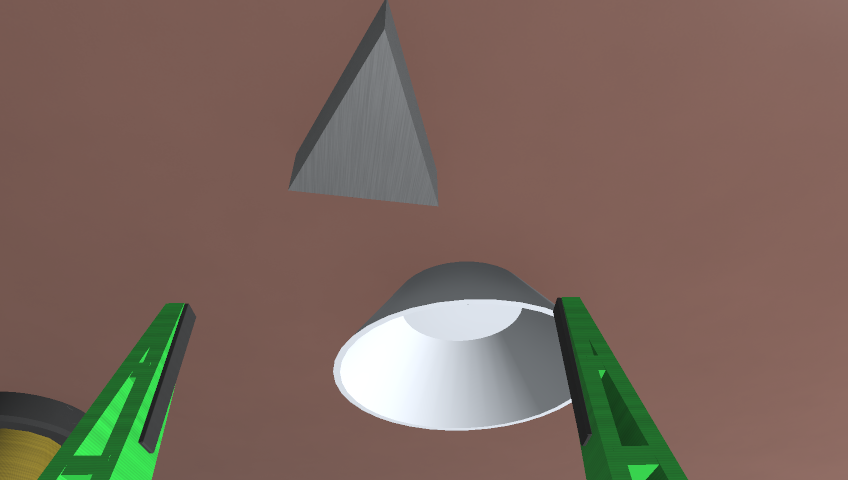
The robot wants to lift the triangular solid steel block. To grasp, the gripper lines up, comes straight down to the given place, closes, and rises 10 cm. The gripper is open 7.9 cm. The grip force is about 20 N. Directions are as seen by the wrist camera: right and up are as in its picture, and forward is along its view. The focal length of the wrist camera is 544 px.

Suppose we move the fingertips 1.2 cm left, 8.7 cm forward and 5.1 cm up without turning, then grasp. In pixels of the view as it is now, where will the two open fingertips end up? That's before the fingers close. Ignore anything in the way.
(259, 144) and (468, 141)

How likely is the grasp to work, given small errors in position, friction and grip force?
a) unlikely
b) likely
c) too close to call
c

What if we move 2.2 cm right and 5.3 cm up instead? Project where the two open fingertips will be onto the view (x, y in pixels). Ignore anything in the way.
(296, 66) and (657, 62)

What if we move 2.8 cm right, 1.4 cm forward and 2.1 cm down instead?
(332, 388) and (655, 383)

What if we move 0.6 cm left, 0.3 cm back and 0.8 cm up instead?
(159, 273) and (530, 267)

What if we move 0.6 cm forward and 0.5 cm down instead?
(204, 330) and (548, 324)

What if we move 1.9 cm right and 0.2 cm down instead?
(281, 320) and (643, 315)

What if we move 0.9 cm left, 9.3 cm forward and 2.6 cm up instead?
(272, 211) and (475, 208)

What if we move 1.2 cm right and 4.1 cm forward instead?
(292, 291) and (561, 287)
